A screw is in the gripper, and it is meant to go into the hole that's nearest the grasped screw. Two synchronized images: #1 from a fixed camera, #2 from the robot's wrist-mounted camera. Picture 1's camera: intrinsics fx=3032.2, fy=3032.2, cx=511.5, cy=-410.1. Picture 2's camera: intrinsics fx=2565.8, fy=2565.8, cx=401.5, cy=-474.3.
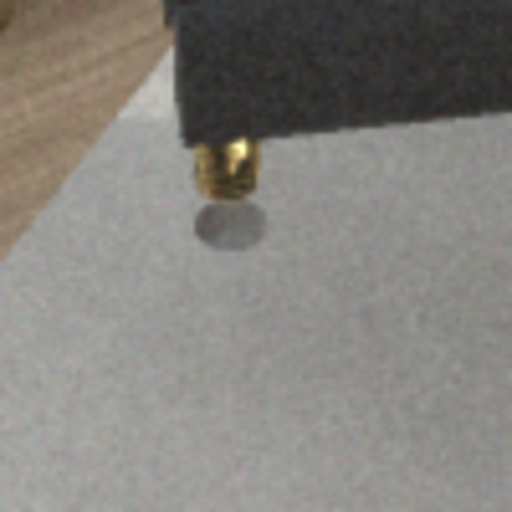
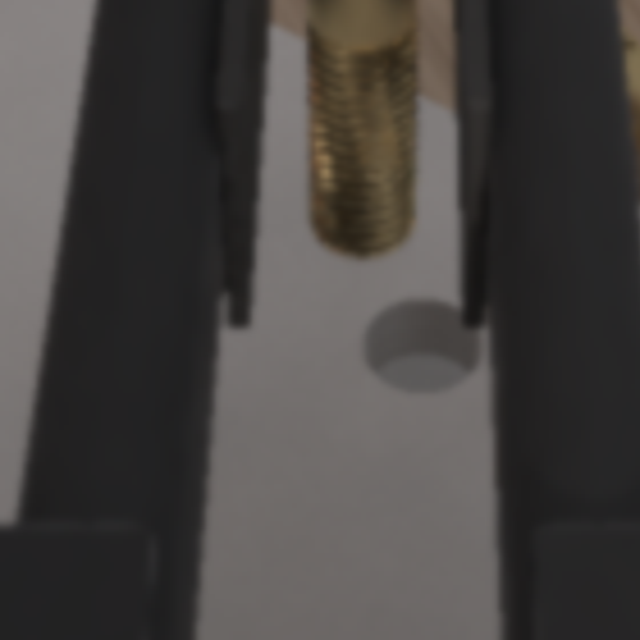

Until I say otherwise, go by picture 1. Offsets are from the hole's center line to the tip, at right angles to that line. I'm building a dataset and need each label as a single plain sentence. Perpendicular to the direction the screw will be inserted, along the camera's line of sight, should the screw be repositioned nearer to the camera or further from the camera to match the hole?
It should be repositioned further from the camera.

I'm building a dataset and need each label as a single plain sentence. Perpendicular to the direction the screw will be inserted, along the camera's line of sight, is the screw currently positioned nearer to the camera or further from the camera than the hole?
It is positioned nearer to the camera.
